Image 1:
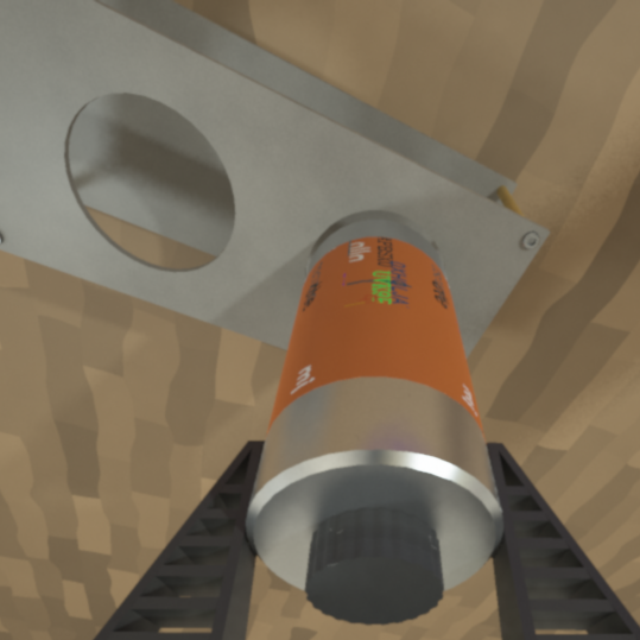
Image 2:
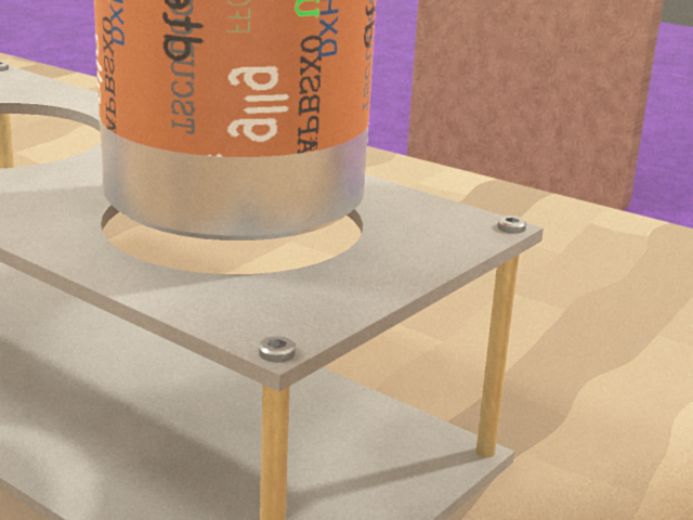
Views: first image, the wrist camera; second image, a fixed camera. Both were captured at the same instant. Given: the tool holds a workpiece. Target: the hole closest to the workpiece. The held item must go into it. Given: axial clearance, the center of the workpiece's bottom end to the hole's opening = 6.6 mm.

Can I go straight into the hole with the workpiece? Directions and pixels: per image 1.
Yes. It's lined up and straight, so slide it straight in.
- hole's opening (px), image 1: [375, 285]
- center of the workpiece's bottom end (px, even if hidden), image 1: [376, 292]
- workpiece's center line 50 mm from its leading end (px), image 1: [376, 359]
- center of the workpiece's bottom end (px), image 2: [235, 193]
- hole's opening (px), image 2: [233, 219]
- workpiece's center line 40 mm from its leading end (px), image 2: [236, 19]
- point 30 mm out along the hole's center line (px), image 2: [234, 94]
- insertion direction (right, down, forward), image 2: [-0.05, 0.91, 0.41]
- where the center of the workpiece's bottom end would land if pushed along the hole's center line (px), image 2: [235, 220]
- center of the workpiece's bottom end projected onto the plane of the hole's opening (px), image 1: [376, 285]
